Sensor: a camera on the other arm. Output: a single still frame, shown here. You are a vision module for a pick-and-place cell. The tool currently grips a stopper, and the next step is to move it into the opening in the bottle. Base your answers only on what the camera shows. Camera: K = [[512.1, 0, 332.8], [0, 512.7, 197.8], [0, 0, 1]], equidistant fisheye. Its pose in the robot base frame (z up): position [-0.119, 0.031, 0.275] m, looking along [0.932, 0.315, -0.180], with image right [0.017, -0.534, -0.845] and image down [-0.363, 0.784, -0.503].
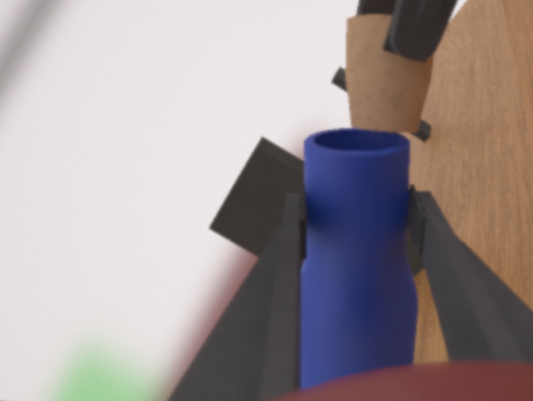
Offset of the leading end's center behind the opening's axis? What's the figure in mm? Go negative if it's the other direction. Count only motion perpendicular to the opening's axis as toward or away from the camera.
2.1
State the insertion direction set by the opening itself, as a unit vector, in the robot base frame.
[0.00, 0.84, -0.54]
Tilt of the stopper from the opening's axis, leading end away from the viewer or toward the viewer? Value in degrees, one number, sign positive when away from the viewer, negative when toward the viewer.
-11
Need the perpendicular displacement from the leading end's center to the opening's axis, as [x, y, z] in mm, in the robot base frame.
[-1.8, 3.4, 5.3]
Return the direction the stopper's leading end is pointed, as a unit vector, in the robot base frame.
[-0.19, 0.86, -0.47]
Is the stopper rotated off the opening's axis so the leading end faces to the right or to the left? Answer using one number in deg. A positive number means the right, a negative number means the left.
-4
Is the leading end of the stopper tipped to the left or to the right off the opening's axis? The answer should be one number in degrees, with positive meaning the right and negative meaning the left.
-4
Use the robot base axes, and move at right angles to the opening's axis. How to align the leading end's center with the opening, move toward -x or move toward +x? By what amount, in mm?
-x, 1.8 mm
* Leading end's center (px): (384, 129)
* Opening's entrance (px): (357, 139)
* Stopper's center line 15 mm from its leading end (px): (388, 65)
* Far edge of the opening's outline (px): (358, 129)
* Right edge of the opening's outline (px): (401, 139)
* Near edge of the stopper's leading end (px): (385, 131)
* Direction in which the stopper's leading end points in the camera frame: [-0.07, 0.98, 0.18]
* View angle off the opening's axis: 75°
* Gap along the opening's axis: 1.9 mm
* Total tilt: 12°
